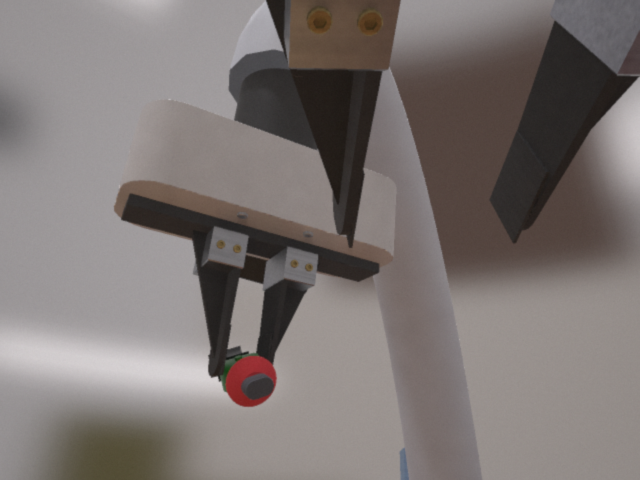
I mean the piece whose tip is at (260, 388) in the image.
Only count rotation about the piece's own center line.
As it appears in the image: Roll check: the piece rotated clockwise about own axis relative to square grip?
no
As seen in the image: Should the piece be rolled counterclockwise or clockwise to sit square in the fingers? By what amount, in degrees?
26 degrees clockwise
